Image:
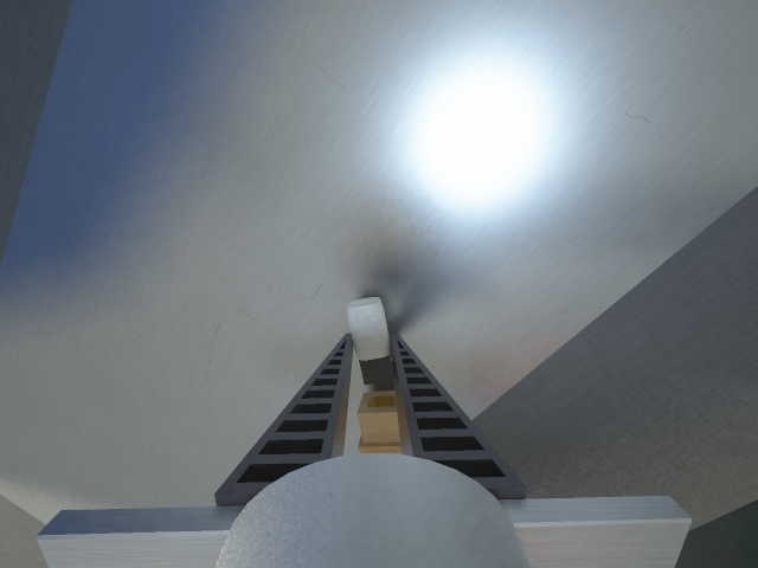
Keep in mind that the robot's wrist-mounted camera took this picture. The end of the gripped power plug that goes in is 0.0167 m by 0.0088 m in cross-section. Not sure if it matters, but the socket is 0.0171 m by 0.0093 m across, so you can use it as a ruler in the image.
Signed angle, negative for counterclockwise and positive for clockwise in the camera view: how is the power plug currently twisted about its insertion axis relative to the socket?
-11°
